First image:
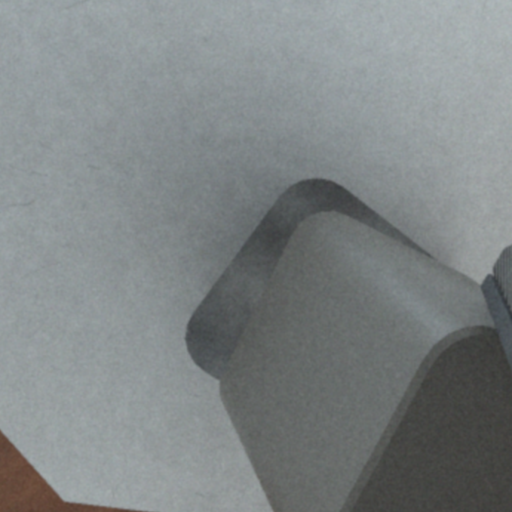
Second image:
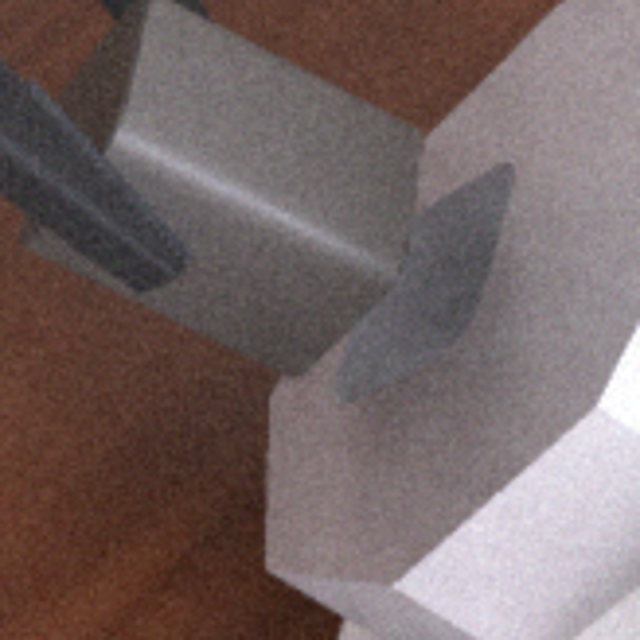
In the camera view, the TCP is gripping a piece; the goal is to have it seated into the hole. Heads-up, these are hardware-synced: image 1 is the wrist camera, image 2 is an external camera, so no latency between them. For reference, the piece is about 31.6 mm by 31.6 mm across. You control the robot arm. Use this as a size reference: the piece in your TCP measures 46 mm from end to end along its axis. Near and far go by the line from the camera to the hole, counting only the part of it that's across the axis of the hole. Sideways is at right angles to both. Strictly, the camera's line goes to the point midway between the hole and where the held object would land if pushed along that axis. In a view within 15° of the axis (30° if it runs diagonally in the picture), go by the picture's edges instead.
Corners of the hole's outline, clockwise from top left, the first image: (307, 158), (480, 294), (348, 459), (166, 348)
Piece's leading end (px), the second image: (358, 256)
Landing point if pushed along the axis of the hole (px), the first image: (341, 321)
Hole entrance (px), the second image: (422, 285)
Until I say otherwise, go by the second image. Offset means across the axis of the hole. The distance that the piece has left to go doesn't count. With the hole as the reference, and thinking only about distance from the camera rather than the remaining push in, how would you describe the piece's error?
Further from the camera than the target
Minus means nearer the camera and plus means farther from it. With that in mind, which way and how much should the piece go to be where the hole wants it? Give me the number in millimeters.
-1 mm
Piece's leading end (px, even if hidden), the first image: (355, 345)
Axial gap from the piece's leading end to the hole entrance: 11 mm
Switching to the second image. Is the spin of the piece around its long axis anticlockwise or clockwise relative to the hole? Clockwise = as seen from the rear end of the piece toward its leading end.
Anticlockwise
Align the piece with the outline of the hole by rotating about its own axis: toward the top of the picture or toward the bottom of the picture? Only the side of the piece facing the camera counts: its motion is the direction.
Down
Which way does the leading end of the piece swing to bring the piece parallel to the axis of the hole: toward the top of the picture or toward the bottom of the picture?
Down
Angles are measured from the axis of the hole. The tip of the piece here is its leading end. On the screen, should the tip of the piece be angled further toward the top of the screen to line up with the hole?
No
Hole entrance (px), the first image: (329, 320)
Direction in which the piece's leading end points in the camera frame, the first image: [-0.37, -0.40, 0.84]
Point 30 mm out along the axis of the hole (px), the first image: (373, 396)
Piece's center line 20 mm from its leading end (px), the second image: (239, 196)
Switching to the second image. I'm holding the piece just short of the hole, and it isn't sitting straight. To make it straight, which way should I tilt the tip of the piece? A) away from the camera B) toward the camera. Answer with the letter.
A
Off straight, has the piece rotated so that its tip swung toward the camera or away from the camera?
Toward the camera
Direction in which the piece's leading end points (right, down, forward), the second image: [0.88, 0.40, 0.26]
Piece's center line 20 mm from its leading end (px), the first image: (406, 402)
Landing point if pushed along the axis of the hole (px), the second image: (414, 293)
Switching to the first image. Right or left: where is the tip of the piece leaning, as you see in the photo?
left
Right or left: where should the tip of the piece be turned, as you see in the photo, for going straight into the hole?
right
